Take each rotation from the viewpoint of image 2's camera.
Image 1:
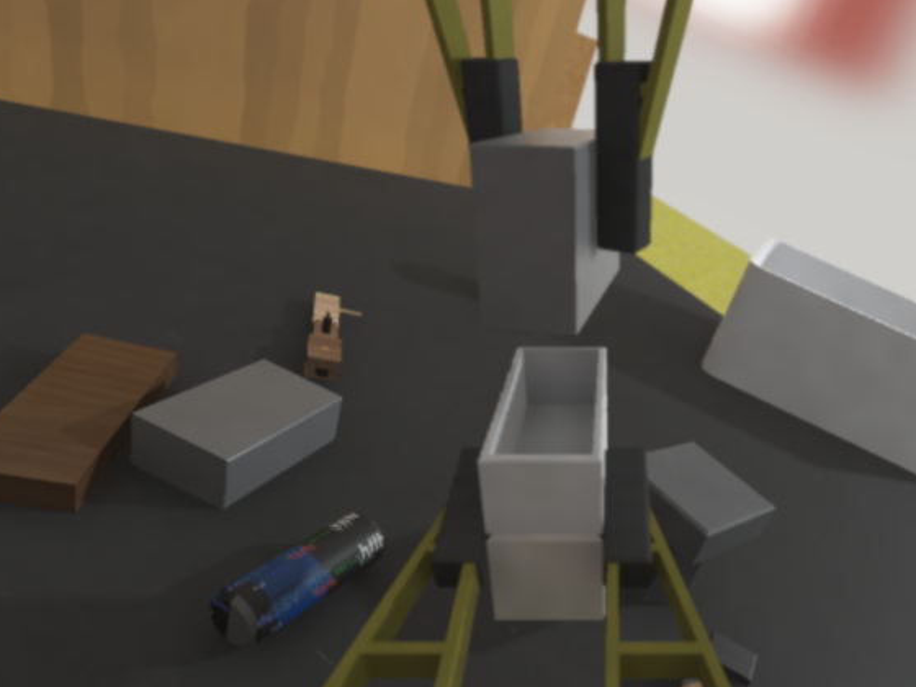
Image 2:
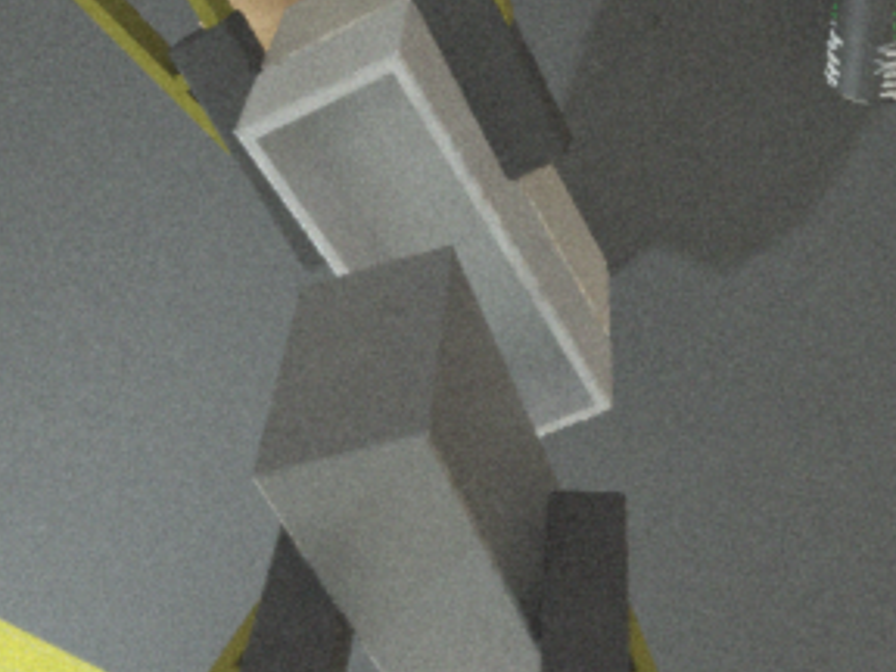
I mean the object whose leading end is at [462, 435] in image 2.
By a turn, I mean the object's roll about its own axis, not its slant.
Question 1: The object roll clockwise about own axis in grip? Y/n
no
